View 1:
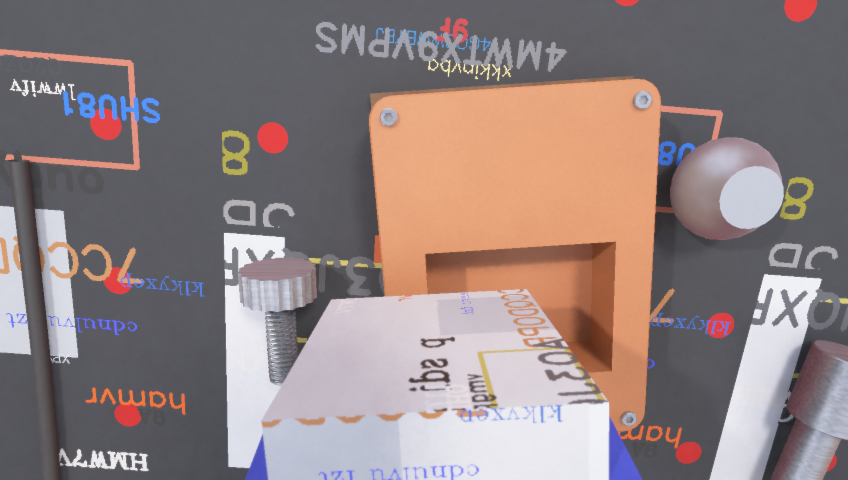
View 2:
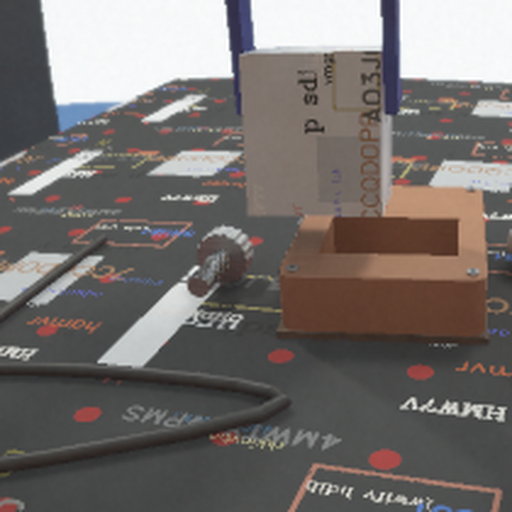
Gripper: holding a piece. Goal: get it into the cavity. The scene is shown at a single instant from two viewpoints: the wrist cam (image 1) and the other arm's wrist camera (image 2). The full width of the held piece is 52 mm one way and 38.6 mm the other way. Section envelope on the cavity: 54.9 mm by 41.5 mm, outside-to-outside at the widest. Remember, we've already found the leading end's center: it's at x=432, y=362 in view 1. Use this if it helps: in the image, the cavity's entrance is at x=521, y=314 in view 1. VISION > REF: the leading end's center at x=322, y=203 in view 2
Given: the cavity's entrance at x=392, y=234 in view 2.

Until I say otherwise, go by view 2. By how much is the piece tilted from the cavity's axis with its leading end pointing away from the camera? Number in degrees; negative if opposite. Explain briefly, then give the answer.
If it were straight, the piece would be seen about 71° from end-on
It's seen about 76° from end-on
Its rear end leans 76 - 71 = 5° further from the camera, so its leading end points nearer to the camera
So: -5
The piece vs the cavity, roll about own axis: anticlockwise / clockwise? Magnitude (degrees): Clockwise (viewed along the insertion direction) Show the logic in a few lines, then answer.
Across its leading end, its midline runs from x=259, y=202 to x=387, y=204
Matched to the cavity, that would run from x=259, y=203 to x=387, y=204
So it's rolled about 1° clockwise
So: clockwise, 1°
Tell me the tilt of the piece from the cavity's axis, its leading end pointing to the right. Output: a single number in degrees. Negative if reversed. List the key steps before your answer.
Leading end at x=322, y=203
50 mm back along its center line: x=318, y=80
If it were straight, that would be at x=316, y=81
The difference has a component of 2.2 px to the right
At about 2.61 px/mm, that's 2.2 / 2.61 = 0.8 mm
Its rear end leans asin(0.8 / 50) = 1° that way, so its leading end points to the left
So: -1
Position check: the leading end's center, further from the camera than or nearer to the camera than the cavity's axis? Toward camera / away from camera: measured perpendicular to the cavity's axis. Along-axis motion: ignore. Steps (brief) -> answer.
View 2: leading end at x=322, y=203, cavity at x=392, y=234
View 1: leading end at x=432, y=362, cavity at x=521, y=314
Let g be the gap along the axis, d the offset away from view 2's camera, and s the offset to the right in view 2
s ≈ -27.7 mm
In view 2 it looks 13.1 mm out along the axis: 0.93 g + 0.37 d + 0.02 s = 13.1
In view 1 it looks 2.4 mm out along the axis: 0.43 g - 0.87 d + 0.22 s = 2.4
Solving: g = 15.5 mm, d = -2.1 mm
So: nearer
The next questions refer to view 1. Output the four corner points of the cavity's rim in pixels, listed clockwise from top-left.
x=424, y=253, x=616, y=241, x=611, y=371, x=433, y=382
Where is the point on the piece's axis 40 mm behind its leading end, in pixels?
x=436, y=445
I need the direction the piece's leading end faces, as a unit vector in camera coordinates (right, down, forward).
[-0.01, -0.18, 0.98]
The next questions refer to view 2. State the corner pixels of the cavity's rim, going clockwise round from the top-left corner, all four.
x=333, y=216, x=459, y=218, x=458, y=256, x=318, y=253
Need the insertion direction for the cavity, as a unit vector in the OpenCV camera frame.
[0.05, 0.86, 0.51]
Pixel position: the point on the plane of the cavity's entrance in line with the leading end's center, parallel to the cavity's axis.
x=324, y=238
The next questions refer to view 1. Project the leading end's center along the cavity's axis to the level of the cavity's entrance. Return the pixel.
x=431, y=337
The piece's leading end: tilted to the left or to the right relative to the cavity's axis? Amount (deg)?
left, 1°
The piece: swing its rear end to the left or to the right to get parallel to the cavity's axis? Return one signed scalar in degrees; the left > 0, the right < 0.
+1
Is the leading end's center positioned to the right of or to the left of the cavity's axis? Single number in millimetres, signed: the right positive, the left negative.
-27.7
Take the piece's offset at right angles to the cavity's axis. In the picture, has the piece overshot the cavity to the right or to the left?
It has overshot to the left.
